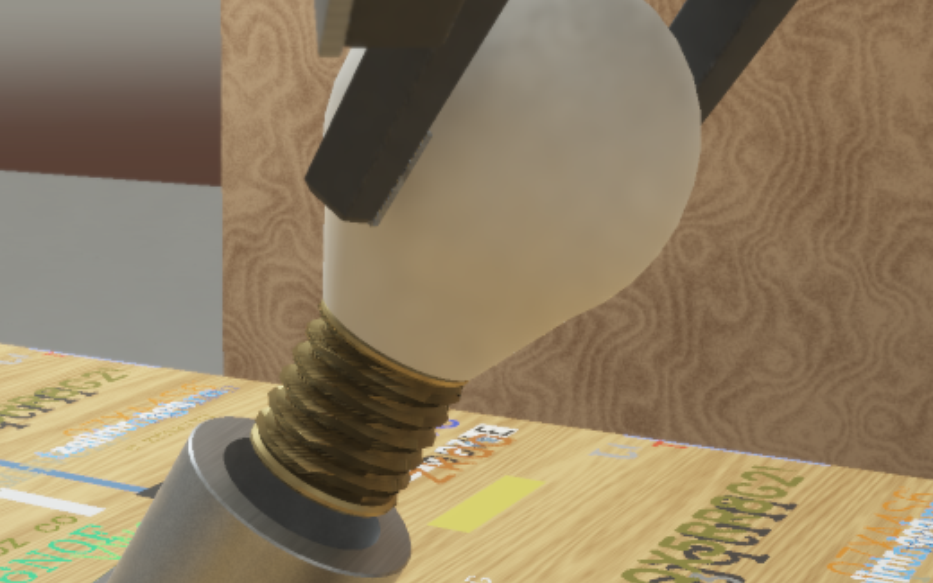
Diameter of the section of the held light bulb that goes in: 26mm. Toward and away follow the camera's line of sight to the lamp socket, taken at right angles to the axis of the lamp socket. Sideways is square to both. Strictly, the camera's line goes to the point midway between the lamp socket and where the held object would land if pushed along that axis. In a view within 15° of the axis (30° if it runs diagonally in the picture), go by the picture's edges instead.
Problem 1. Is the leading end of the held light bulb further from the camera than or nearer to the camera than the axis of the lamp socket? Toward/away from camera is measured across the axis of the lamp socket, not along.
further
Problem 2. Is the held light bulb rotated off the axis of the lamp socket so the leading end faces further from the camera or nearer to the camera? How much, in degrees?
1° nearer
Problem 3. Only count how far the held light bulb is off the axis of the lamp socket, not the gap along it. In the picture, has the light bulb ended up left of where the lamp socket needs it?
No
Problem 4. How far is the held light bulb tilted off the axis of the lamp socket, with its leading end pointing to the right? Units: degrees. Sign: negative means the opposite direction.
+2
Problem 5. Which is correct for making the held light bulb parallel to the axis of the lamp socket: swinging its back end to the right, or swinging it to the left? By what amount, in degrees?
2° right
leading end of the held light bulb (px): (320, 470)
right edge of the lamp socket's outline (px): (378, 538)
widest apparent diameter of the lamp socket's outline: 177 px
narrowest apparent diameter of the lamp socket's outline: 76 px
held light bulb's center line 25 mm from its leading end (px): (397, 336)
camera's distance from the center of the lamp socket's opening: 26.9 cm
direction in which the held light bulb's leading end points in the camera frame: [-0.41, 0.79, 0.46]
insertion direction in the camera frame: [-0.43, 0.76, 0.48]
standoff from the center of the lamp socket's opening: 3.4 mm
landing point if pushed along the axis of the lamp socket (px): (310, 487)
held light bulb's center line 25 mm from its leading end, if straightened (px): (401, 340)
